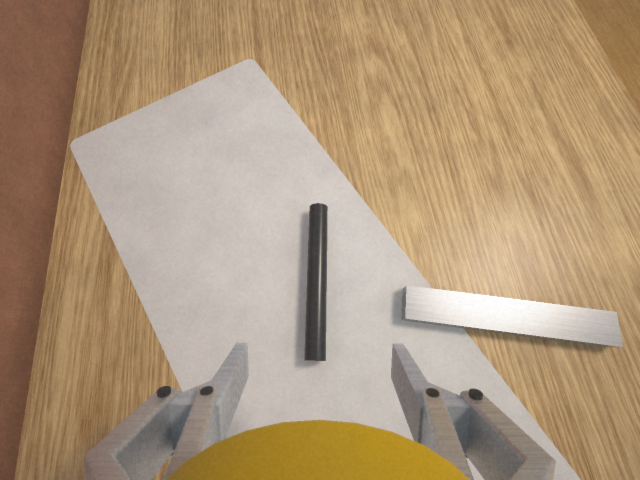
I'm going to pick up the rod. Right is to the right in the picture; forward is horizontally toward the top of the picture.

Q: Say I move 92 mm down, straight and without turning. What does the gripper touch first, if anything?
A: Nothing

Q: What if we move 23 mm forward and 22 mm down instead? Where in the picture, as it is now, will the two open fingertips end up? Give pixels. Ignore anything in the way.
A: (259, 316) and (380, 317)

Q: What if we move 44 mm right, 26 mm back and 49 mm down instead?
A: (334, 405) and (450, 406)

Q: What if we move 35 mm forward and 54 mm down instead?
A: (269, 302) and (370, 303)

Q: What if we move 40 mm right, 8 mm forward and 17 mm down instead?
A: (329, 342) and (457, 343)
